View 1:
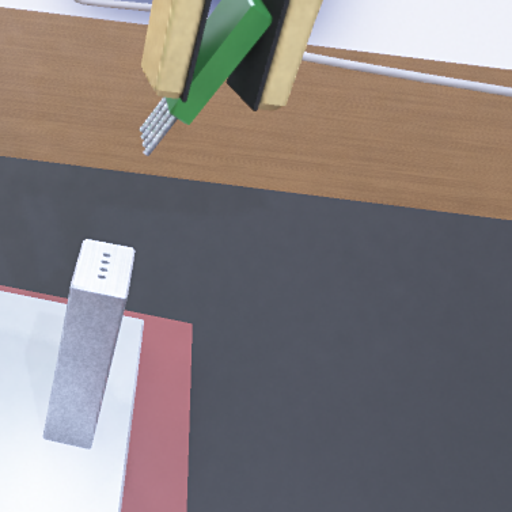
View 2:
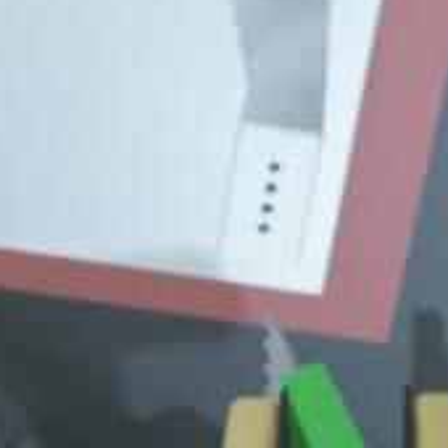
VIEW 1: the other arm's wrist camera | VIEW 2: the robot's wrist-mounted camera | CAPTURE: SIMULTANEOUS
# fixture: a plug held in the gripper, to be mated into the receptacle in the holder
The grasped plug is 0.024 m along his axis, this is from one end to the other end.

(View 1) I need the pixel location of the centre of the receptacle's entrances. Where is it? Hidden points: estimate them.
(104, 265)
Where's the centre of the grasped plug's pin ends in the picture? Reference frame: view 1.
(144, 142)
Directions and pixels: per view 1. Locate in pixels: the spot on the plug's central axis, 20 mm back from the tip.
(236, 22)
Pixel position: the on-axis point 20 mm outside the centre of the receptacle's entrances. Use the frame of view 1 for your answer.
(128, 150)
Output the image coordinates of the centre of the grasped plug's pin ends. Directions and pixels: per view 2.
(270, 354)
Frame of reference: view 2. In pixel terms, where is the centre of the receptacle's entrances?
(269, 198)
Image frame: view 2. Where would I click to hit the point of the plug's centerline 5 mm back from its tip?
(291, 400)
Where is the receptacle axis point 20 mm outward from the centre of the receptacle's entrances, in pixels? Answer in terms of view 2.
(249, 342)
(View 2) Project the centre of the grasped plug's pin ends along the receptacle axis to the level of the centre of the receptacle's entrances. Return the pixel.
(287, 197)
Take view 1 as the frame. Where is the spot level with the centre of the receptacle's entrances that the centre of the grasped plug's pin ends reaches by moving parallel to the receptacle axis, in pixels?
(116, 266)
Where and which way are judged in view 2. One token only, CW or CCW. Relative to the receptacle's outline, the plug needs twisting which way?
CW
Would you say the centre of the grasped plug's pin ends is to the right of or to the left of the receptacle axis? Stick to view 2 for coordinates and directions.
right
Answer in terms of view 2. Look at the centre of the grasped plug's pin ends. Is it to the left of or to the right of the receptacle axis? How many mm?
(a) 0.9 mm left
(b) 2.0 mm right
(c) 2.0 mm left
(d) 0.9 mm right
b
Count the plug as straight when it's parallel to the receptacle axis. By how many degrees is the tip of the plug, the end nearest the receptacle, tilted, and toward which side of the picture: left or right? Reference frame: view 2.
25° to the left
